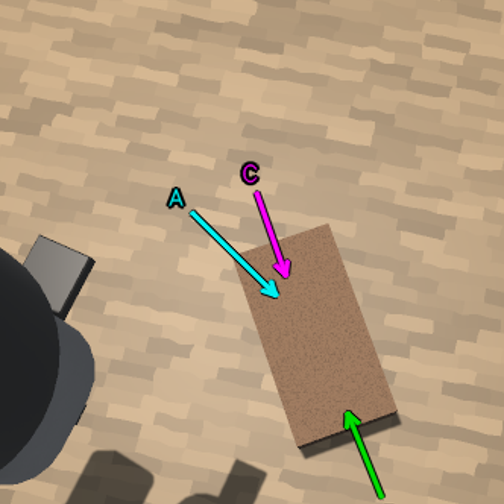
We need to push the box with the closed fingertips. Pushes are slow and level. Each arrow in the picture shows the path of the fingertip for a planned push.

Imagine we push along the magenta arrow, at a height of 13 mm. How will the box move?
It slides along with almost no turn.
